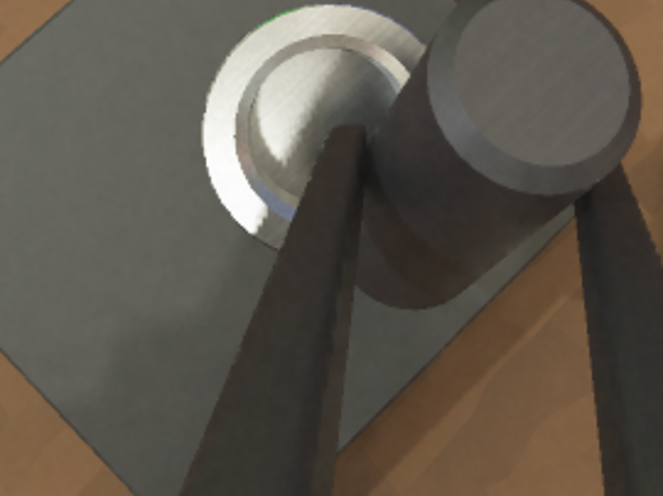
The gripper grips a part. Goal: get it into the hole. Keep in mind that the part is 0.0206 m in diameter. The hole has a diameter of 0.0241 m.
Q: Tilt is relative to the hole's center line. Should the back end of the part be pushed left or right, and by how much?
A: Left, 7°
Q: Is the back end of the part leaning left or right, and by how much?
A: Right, 7°
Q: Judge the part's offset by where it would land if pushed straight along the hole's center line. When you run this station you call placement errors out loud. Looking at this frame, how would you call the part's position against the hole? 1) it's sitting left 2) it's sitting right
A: 2
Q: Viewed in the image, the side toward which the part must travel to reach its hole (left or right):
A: Left
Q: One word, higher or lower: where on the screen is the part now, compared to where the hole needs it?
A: lower
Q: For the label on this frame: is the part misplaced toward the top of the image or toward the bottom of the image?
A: Bottom
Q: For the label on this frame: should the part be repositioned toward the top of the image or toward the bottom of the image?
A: Top
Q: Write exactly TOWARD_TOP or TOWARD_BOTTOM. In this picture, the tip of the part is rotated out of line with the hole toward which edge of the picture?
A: TOWARD_BOTTOM
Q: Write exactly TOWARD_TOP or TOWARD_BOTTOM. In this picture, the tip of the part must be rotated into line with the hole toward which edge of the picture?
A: TOWARD_TOP
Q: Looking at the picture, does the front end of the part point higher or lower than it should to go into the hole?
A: lower
